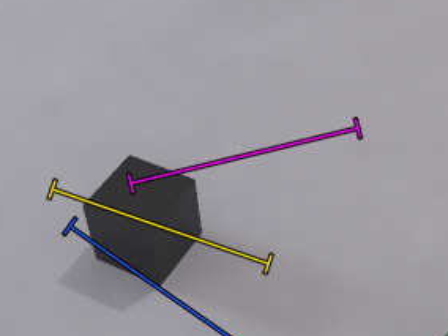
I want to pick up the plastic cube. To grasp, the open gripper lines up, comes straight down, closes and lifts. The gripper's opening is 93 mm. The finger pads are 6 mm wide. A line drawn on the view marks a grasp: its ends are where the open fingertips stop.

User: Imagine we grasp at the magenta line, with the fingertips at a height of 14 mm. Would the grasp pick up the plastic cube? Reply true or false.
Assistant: false
